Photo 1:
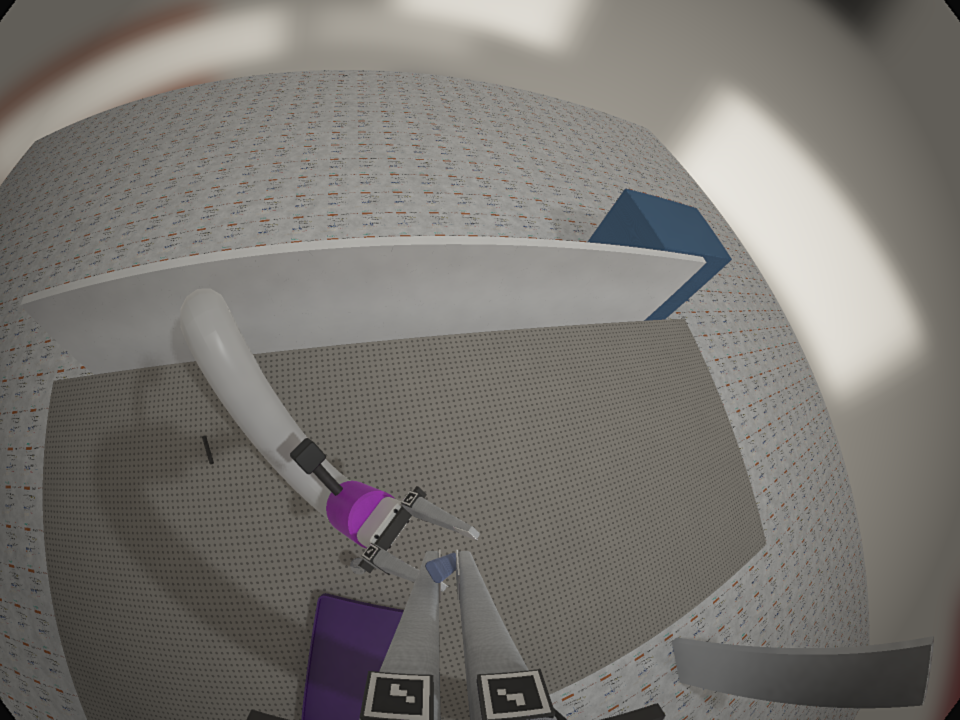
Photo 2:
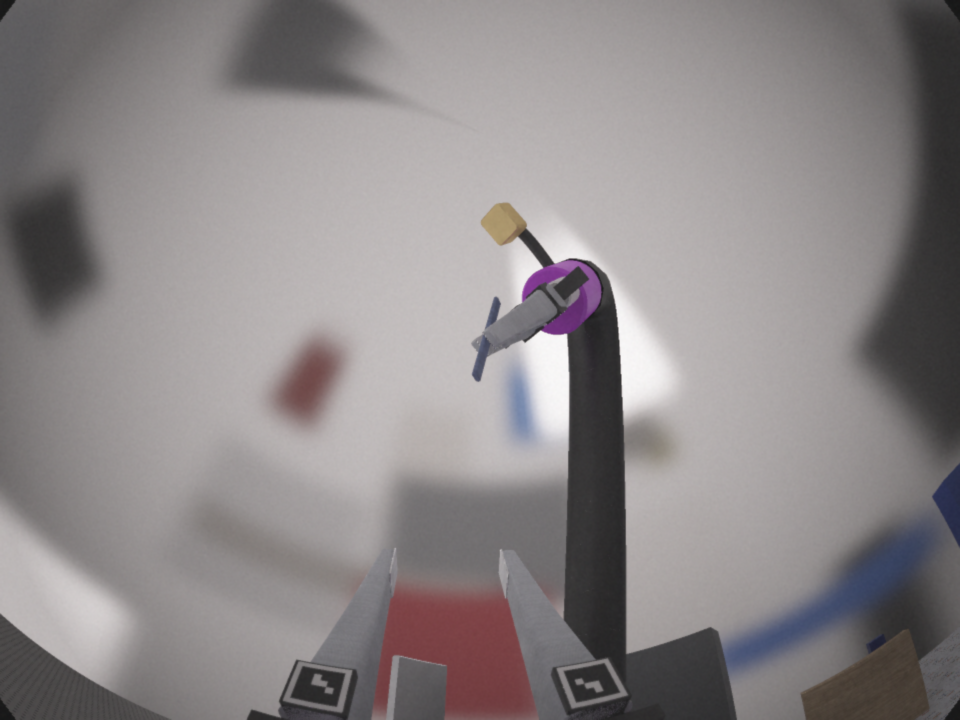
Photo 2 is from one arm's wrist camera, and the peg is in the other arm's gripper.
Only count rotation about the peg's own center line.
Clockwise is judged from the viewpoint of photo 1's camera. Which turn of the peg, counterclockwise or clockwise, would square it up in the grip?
Clockwise
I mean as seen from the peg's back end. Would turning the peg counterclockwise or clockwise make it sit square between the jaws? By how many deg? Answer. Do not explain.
31° clockwise
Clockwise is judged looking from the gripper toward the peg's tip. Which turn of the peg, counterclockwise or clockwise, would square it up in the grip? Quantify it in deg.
31° clockwise
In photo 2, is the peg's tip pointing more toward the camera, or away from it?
Toward
